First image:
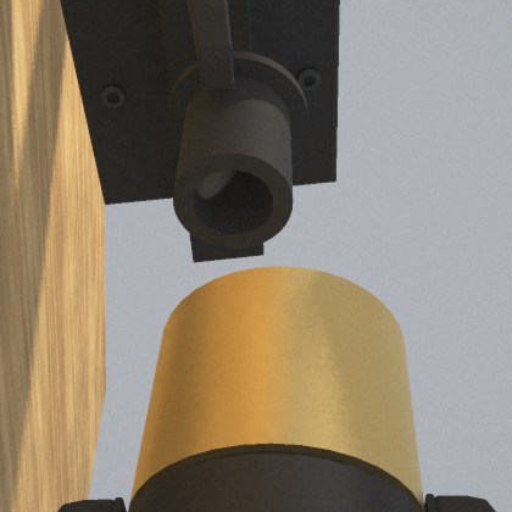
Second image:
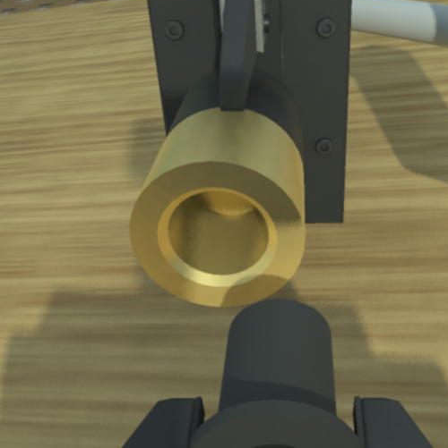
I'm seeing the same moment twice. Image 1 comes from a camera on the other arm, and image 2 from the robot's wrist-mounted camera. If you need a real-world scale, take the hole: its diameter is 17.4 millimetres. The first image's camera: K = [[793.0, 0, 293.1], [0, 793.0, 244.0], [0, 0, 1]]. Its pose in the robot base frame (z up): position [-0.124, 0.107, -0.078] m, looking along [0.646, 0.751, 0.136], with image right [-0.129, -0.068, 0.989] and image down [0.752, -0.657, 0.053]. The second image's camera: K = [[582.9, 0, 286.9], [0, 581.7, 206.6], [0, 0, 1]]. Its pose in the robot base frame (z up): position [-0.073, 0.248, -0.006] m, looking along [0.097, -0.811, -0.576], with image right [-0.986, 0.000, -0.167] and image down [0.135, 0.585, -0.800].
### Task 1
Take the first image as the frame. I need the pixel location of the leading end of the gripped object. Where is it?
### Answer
(233, 203)
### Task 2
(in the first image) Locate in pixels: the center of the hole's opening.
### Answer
(283, 356)
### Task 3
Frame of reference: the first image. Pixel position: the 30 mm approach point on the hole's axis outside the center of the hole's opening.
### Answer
(288, 206)
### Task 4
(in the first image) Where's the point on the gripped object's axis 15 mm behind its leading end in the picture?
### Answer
(236, 139)
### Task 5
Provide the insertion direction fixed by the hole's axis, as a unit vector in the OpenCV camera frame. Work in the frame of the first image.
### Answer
[-0.02, 0.65, -0.76]
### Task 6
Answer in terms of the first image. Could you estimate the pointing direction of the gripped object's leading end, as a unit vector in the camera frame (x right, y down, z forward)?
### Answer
[0.02, 0.65, -0.76]
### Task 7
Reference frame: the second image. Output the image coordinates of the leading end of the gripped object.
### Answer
(279, 337)
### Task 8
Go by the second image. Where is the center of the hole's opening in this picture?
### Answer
(217, 239)
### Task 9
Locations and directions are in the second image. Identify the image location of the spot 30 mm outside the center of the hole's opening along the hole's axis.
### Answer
(189, 373)
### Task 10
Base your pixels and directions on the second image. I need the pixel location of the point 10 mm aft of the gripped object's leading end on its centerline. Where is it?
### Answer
(278, 391)
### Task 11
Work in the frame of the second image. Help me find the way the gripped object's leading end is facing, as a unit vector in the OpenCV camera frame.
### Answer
[0.01, -0.55, 0.84]
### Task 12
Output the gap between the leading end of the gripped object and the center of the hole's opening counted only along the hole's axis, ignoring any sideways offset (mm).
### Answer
16.6
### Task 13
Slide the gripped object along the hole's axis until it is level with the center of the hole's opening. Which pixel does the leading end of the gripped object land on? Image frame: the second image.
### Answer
(282, 270)
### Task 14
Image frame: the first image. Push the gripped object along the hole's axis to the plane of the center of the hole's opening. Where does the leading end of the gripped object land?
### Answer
(221, 292)
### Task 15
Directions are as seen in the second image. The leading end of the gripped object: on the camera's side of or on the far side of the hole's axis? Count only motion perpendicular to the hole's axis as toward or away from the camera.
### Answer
Far side
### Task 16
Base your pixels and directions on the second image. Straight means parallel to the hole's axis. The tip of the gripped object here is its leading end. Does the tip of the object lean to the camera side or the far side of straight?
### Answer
It leans to the camera side, by 2°.
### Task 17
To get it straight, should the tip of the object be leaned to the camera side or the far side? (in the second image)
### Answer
Lean it 2° to the far side.
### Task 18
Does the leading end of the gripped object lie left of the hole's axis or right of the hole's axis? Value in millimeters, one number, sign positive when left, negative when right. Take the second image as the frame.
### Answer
-11.7
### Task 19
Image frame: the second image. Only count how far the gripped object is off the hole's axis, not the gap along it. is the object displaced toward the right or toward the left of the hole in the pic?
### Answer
toward the right
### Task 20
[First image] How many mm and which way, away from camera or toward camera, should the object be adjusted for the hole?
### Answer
10.1 mm away from the camera.
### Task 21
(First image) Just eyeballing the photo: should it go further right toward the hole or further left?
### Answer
It should go further right.
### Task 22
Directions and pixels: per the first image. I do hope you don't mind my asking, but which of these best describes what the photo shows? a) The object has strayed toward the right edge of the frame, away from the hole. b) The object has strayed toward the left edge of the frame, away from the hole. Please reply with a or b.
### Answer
b
